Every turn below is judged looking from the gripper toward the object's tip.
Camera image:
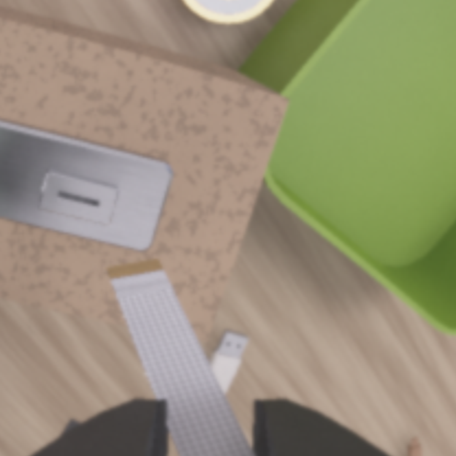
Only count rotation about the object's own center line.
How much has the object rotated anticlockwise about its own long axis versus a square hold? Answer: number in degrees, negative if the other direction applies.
-3
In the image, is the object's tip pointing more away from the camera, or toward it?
Away
